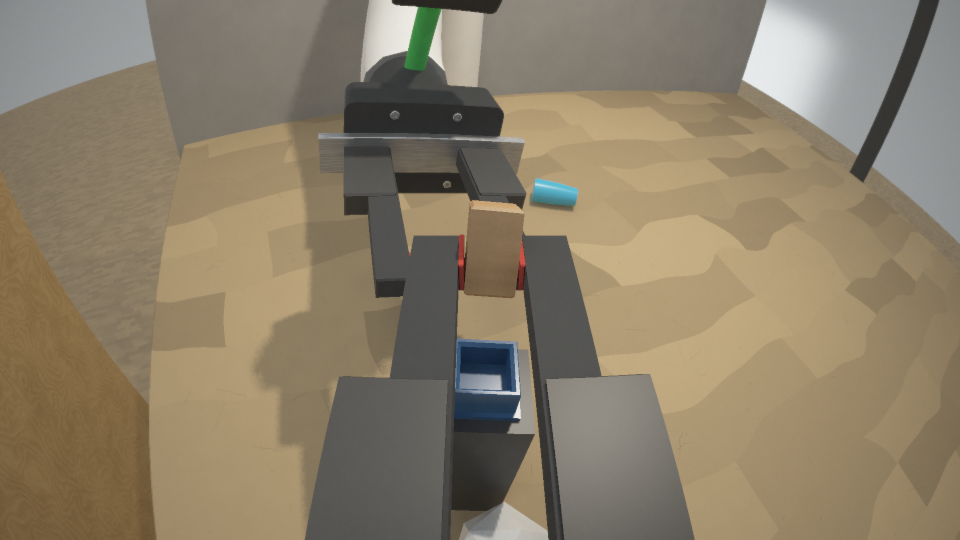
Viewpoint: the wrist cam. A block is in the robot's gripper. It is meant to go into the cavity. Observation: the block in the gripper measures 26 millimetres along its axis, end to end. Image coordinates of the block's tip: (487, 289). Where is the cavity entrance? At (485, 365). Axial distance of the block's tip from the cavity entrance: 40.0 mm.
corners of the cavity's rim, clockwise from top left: (460, 344), (510, 346), (512, 388), (459, 386)
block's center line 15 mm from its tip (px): (492, 241)
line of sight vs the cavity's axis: 35 degrees
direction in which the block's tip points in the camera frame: [-0.09, 0.96, 0.25]
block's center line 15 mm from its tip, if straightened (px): (493, 252)
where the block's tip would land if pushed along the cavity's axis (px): (476, 364)
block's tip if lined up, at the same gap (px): (499, 291)

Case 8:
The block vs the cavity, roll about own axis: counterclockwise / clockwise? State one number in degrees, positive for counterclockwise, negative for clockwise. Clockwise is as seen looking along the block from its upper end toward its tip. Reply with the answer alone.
0

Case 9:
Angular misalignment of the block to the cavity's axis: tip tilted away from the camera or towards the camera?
towards

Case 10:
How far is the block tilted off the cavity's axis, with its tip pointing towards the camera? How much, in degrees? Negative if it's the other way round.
+28

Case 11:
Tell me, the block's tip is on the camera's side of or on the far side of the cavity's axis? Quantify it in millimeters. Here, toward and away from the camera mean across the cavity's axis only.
0.1 mm to the far side

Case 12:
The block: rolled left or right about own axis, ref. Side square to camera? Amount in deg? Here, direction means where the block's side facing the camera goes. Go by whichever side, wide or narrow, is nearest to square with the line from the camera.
6 degrees right
